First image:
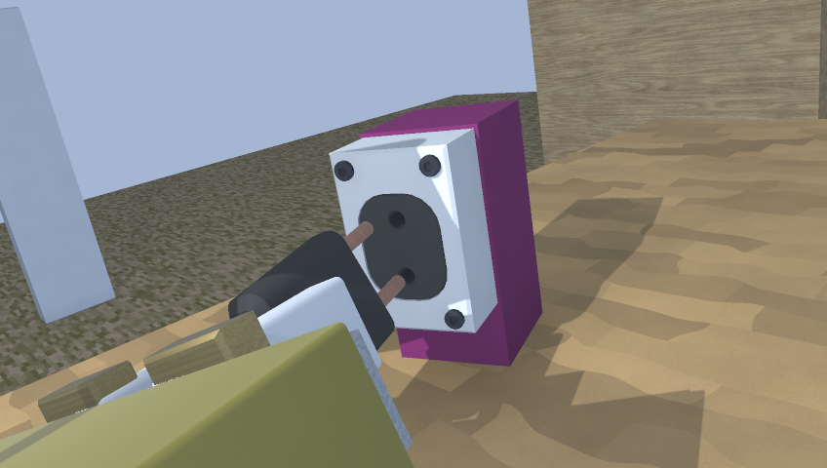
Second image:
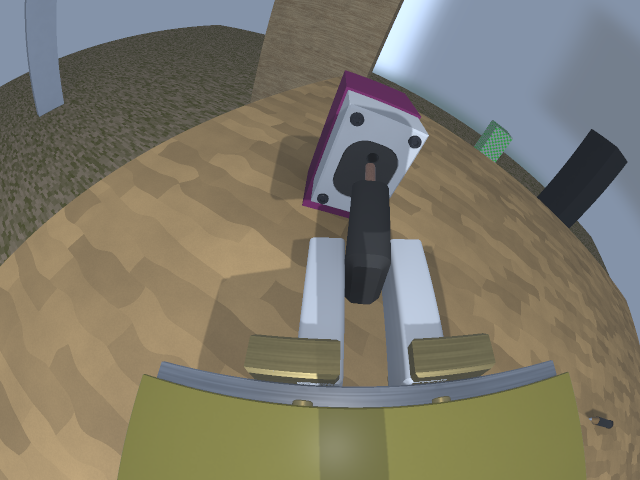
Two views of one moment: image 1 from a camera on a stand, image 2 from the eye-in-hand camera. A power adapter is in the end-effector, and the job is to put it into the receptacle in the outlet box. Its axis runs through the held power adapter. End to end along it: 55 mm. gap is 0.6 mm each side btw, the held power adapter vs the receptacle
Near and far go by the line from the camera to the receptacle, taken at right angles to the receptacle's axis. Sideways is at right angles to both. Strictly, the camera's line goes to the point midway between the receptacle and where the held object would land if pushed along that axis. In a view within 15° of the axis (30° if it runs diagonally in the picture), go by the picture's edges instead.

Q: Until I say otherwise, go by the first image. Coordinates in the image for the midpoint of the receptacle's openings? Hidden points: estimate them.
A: (401, 248)

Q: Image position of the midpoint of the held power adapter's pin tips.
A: (384, 254)

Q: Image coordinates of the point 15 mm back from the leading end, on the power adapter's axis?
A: (358, 279)

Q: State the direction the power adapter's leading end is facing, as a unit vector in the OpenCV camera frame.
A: [0.45, -0.45, 0.77]

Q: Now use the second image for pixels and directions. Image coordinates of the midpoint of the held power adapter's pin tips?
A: (368, 181)

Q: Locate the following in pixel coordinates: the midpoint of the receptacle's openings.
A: (365, 172)

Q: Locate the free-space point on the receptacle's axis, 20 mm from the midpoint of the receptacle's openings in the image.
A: (367, 197)

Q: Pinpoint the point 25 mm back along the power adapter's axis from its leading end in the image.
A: (367, 222)

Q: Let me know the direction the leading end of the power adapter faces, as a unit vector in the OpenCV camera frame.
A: [0.14, -0.80, 0.58]

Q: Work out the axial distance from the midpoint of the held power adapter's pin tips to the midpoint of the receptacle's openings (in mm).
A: 11.0 mm

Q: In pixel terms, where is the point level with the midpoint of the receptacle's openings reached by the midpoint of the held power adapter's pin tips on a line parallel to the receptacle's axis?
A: (367, 169)

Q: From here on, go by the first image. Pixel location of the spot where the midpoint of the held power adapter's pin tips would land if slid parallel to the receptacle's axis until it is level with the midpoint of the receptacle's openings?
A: (400, 241)

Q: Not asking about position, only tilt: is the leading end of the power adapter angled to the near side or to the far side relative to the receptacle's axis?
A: near side

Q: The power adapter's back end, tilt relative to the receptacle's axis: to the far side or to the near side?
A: far side

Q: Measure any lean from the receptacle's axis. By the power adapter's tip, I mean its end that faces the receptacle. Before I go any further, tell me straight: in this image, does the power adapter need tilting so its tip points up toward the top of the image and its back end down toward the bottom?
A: No

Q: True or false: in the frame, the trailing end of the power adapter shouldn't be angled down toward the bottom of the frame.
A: True

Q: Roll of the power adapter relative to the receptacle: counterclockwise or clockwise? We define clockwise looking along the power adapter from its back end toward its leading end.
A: counterclockwise
